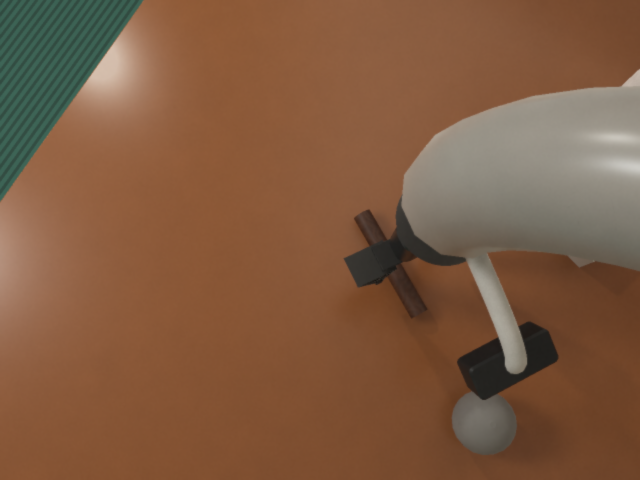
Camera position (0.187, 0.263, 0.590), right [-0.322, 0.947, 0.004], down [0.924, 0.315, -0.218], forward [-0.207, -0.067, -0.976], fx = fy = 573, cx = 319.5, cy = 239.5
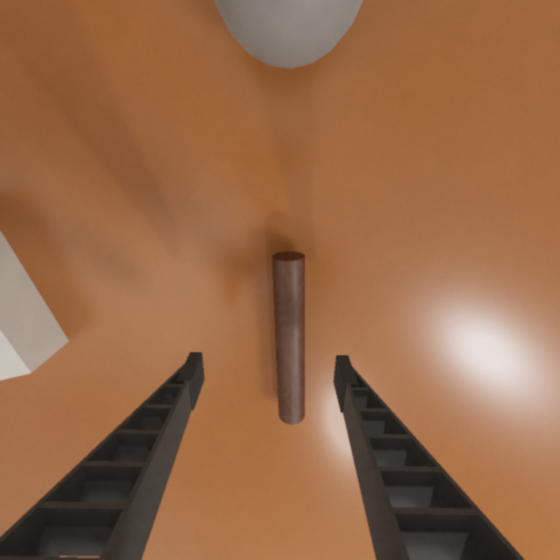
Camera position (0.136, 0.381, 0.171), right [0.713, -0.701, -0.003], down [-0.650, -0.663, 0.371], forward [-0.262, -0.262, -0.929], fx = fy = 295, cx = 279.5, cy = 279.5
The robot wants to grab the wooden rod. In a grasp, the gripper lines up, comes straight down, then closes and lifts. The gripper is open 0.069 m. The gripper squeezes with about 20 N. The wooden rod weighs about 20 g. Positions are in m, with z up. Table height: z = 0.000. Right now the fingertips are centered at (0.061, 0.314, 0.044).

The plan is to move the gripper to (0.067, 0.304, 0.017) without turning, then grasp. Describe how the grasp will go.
It slips out of the fingers as they lift.

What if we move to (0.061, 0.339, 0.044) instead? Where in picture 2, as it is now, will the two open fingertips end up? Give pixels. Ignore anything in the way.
(165, 336) and (301, 339)
